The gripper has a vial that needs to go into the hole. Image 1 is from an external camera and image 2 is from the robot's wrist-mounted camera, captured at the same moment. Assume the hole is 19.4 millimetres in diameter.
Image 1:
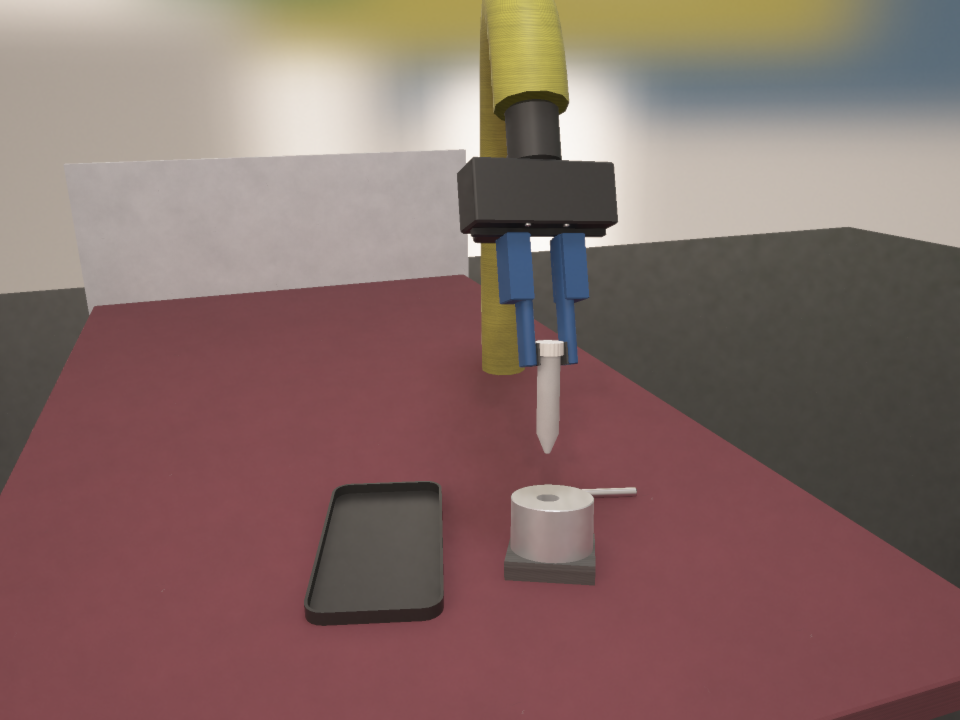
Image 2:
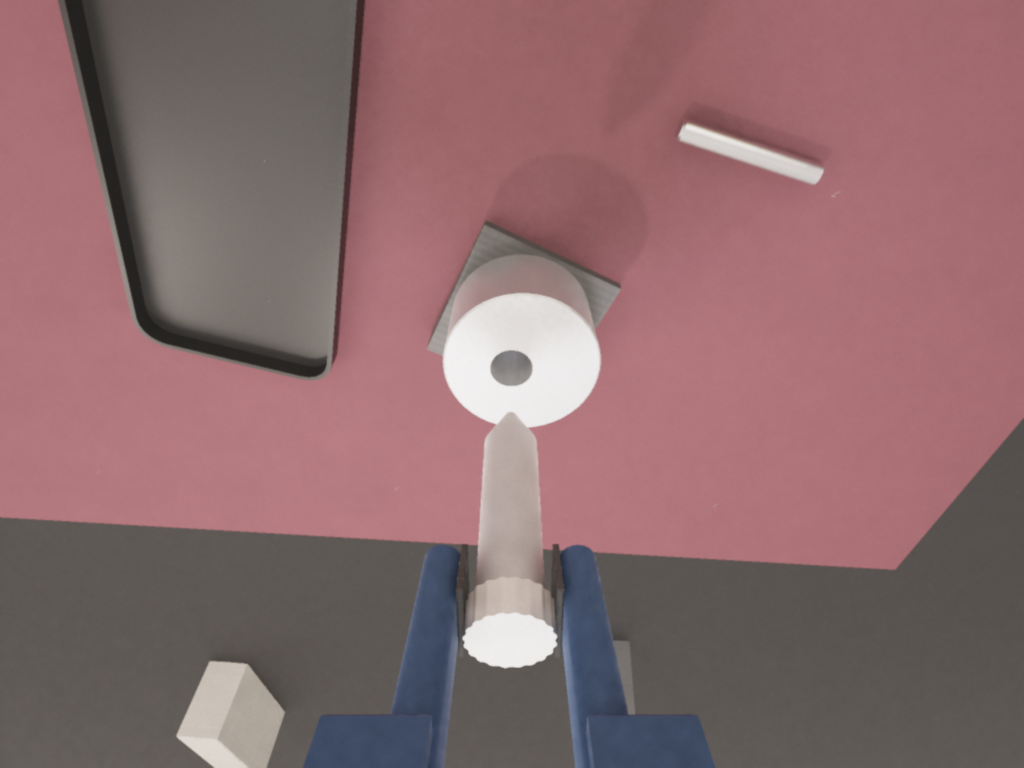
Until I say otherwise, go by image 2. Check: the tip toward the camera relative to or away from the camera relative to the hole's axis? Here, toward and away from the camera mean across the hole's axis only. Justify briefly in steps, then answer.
Image 2: tip at [510, 416], hole at [511, 368]
Image 1: tip at [547, 452], hole at [547, 497]
Let g be the gap along the axis, d the offset away from image 2's camera, and s the offset to the right in image 2
s ≈ -0.2 mm
In image 2 it looks 18.4 mm out along the axis: 0.53 g + 0.85 d = 18.4
In image 1 it looks 37.3 mm out along the axis: 0.95 g - 0.29 d + 0.12 s = 37.3
Solving: g = 38.6 mm, d = -2.4 mm
Final answer: Toward
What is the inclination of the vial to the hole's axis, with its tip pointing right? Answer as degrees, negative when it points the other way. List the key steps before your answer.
Tip at [510, 416]
50 mm back along its center line: [510, 512]
If it were straight, that would be at [510, 512]
The difference has a component of 0.0 px right
At about 3.19 px/mm, that's 0.0 / 3.19 = 0.0 mm
Its tail end leans asin(0.0 / 50) = 0° that way
Final answer: 0
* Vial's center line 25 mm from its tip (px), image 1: [547, 423]
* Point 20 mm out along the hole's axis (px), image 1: [548, 474]
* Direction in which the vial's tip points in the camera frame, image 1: [0.00, 0.99, 0.15]
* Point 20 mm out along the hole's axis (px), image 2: [511, 394]
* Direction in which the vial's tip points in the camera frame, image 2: [0.00, -0.56, 0.83]
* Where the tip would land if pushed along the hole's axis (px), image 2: [511, 363]
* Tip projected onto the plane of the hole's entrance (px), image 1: [546, 497]
